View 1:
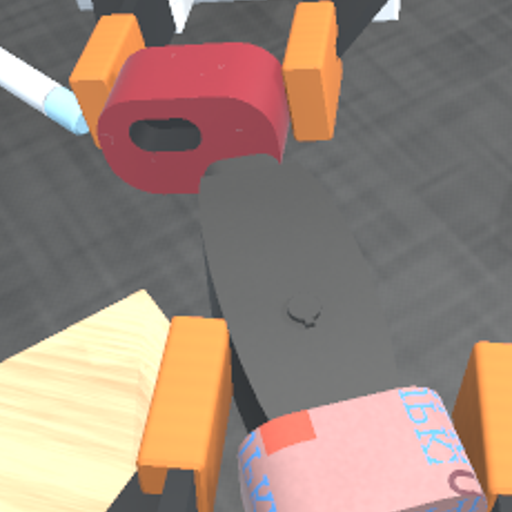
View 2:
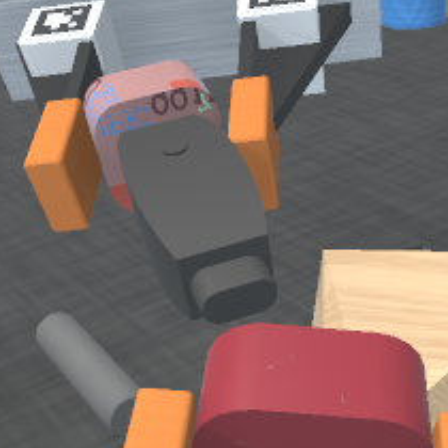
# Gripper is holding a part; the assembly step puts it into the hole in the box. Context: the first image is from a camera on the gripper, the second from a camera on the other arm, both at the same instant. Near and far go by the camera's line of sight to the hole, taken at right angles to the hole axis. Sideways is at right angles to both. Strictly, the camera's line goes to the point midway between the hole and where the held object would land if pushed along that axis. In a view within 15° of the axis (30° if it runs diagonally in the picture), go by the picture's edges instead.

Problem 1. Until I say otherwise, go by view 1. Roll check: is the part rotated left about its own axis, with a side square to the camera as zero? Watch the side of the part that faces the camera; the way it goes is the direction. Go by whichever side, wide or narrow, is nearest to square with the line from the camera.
no

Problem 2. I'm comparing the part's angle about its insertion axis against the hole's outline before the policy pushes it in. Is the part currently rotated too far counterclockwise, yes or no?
No.

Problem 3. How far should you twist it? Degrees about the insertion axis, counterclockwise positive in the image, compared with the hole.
+9

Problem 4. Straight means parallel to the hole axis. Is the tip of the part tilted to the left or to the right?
The tip is tilted to the left.

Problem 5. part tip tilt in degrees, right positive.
-22

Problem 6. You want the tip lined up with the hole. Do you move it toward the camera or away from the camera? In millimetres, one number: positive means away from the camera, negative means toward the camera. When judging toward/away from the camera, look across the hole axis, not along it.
7.8

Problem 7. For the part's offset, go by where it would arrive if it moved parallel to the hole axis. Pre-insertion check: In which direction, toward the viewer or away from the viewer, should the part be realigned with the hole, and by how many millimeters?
Away from the viewer, 7.8 mm
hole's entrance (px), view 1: (165, 135)
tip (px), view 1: (241, 171)
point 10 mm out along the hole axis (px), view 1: (151, 173)
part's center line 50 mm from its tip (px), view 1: (333, 436)
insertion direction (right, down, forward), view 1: [0.09, -0.78, 0.62]
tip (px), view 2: (240, 302)
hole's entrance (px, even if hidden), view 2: (340, 367)
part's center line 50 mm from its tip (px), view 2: (167, 157)
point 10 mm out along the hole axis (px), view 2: (340, 320)
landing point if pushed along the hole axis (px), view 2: (233, 353)
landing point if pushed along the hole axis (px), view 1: (252, 127)

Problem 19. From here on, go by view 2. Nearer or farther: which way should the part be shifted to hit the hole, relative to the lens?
Farther
